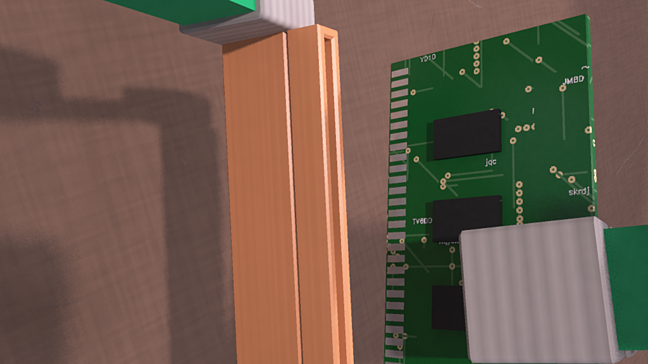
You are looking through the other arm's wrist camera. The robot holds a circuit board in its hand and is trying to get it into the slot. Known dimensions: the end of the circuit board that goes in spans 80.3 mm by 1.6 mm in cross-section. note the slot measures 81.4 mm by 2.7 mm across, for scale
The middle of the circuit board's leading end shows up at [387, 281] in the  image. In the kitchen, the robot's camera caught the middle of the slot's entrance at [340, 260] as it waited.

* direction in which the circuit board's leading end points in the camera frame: [-0.77, 0.09, 0.64]
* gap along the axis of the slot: 9 mm
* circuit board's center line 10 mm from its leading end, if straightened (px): [441, 283]
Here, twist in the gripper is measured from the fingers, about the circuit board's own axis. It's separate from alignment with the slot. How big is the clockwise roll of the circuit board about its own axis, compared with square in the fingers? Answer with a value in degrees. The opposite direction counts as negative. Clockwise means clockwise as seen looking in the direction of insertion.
1
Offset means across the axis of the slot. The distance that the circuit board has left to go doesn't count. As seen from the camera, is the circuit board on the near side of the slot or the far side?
far
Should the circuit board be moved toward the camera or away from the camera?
toward the camera
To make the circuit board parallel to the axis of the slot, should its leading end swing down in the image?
no
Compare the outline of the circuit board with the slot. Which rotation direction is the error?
Clockwise
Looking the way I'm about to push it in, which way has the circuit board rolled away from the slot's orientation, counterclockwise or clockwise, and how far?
Clockwise, 12°.
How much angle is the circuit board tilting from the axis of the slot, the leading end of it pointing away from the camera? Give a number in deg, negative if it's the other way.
8
